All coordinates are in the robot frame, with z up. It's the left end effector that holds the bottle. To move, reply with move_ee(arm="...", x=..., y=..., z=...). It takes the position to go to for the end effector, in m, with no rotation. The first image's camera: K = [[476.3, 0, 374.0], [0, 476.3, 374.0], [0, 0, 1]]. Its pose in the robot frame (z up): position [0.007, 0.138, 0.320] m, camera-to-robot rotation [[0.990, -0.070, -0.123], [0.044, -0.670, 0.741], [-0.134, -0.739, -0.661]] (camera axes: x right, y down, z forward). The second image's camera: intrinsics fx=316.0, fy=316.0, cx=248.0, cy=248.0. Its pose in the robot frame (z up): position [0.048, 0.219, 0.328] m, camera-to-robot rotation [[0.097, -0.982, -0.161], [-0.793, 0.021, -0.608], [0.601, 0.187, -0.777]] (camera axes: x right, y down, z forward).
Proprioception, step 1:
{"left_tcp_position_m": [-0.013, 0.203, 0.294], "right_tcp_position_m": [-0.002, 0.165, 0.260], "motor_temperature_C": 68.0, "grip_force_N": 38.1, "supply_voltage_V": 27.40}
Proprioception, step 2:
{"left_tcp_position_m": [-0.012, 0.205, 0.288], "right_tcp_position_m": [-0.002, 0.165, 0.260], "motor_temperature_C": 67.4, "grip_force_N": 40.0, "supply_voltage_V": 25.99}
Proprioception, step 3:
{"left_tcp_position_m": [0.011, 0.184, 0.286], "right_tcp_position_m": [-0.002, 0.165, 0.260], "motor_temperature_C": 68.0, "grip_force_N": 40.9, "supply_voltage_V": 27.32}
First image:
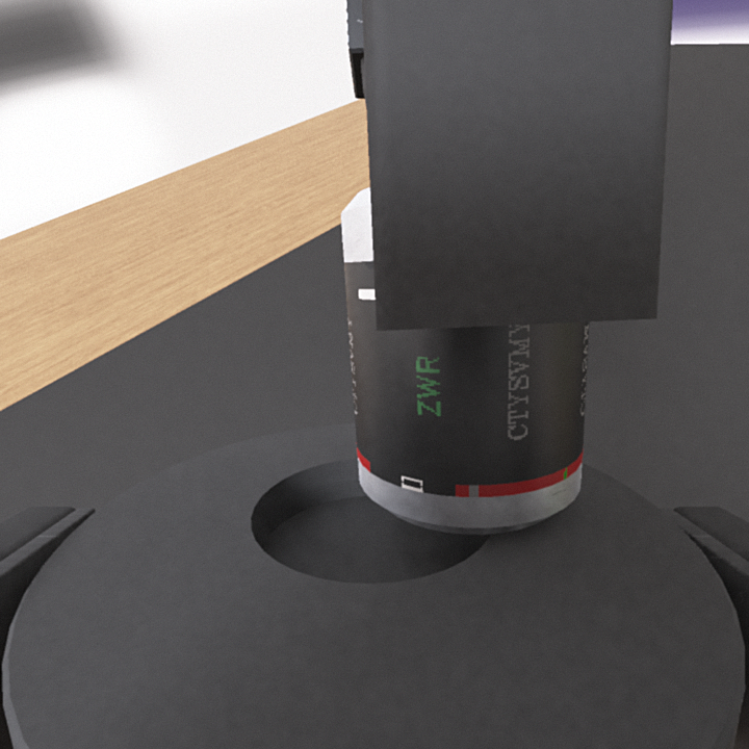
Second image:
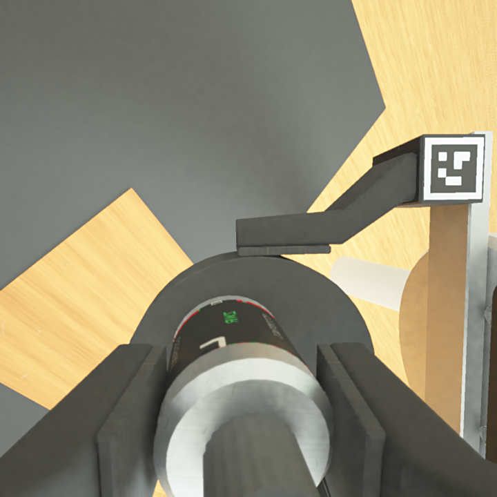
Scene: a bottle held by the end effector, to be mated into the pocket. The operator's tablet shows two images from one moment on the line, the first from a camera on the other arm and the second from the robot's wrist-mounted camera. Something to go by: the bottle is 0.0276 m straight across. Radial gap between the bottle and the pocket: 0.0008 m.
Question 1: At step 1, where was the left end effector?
[-0.013, 0.203, 0.294]
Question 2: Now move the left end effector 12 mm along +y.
move_ee(arm="left", x=0.011, y=0.196, z=0.286)
